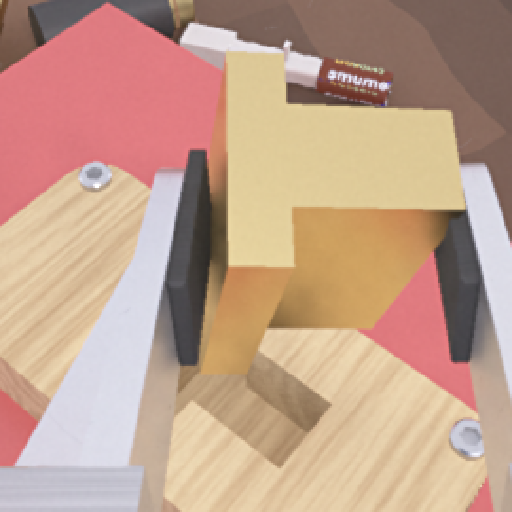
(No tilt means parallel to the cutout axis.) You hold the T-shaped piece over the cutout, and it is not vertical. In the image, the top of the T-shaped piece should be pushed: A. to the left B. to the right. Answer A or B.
A

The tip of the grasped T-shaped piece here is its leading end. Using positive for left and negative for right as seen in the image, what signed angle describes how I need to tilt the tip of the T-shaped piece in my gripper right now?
-6°

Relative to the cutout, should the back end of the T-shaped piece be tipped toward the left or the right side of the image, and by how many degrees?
Toward the left side, 6 degrees

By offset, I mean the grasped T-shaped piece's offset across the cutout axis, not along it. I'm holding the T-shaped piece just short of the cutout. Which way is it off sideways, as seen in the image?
Right.

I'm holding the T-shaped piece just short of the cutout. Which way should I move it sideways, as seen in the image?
Left.

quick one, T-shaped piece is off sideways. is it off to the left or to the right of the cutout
to the right

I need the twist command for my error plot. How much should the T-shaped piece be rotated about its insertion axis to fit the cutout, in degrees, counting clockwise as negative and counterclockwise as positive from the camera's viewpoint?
-42°

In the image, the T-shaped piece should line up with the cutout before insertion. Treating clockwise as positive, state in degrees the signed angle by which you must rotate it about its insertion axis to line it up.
+42°

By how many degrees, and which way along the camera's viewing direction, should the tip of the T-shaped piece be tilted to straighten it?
14° toward the camera

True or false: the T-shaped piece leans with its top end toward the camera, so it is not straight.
True

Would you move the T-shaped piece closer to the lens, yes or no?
Yes

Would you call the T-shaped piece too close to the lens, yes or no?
No

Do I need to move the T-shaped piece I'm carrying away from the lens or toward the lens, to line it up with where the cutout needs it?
I need to move it toward the lens.
